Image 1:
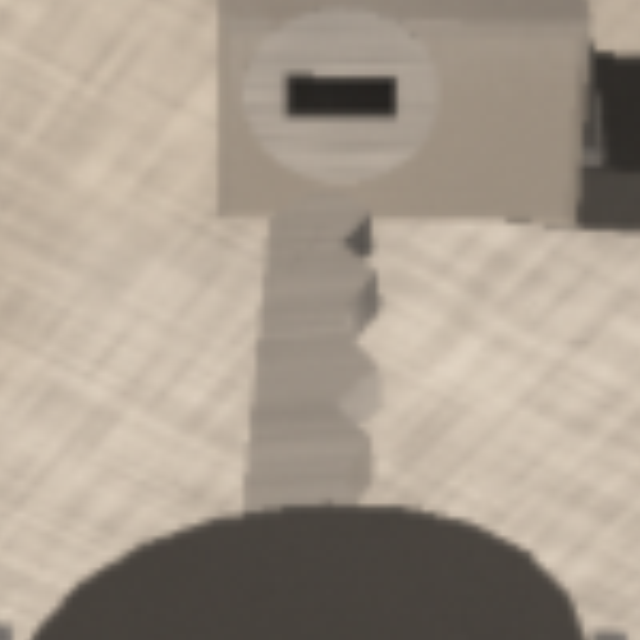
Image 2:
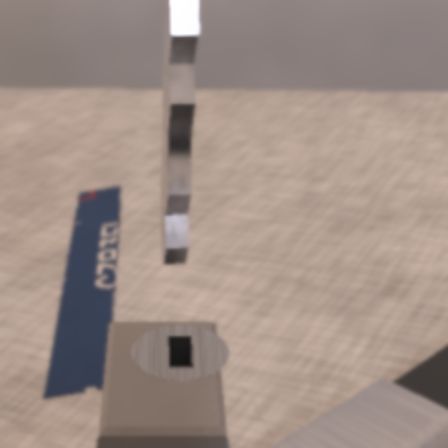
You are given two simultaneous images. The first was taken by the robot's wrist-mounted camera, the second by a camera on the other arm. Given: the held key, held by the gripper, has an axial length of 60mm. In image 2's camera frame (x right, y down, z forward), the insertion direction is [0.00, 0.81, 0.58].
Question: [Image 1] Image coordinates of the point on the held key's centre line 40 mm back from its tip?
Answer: (306, 612)

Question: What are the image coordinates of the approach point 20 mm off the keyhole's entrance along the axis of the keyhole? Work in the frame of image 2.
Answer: (182, 212)

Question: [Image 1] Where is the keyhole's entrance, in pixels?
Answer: (341, 96)

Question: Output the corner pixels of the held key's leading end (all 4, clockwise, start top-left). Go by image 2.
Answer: (162, 257), (183, 256), (185, 263), (164, 264)

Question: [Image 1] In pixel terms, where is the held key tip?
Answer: (328, 210)

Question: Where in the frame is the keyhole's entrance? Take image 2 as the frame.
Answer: (180, 351)

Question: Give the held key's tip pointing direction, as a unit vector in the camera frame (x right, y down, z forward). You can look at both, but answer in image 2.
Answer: [-0.02, 0.83, 0.56]

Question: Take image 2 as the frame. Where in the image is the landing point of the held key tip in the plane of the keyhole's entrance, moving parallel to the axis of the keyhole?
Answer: (173, 348)

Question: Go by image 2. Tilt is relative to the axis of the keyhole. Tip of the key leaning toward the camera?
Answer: Yes

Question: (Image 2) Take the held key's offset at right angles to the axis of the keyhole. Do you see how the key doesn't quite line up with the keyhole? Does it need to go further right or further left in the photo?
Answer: It needs to go further right.

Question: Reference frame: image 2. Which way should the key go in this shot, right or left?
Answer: It should go right.

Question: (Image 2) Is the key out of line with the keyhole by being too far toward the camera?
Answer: No

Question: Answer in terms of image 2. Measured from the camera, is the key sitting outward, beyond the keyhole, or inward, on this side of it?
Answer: Outward

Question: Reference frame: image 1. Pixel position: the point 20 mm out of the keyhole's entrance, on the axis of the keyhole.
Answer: (342, 255)

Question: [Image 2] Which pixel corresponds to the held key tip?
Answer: (173, 260)

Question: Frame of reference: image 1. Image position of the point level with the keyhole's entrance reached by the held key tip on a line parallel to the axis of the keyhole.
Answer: (329, 109)

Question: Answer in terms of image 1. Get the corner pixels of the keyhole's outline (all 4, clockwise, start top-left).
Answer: (285, 74), (397, 76), (396, 118), (285, 116)

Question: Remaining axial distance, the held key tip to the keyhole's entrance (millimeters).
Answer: 13.2 mm

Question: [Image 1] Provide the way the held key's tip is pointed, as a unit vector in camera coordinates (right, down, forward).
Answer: [0.03, -0.54, 0.84]

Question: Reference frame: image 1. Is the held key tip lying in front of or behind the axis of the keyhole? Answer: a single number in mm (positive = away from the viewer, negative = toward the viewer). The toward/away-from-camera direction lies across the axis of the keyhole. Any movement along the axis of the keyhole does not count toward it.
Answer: 0.9

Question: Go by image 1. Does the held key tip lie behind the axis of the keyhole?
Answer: Yes
